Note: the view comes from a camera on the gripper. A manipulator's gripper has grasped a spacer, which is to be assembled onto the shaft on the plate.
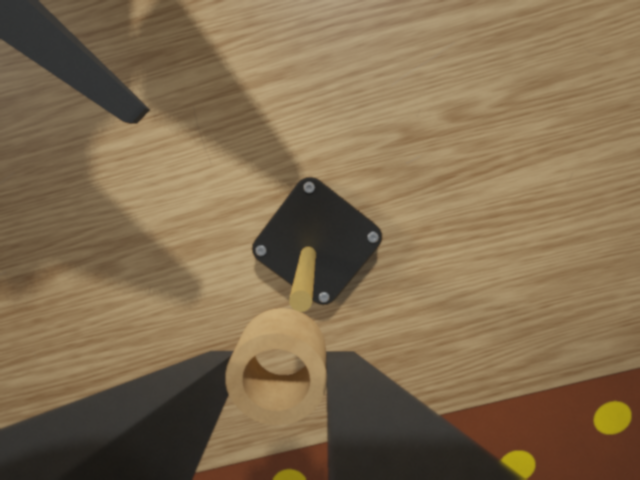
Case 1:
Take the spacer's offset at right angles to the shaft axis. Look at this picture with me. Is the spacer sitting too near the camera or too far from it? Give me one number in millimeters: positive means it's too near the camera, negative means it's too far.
-8.0 mm
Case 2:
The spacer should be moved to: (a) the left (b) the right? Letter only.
b
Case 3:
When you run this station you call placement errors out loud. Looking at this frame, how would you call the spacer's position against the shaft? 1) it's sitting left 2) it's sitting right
1
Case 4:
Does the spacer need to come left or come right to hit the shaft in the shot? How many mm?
Right, 2.3 mm
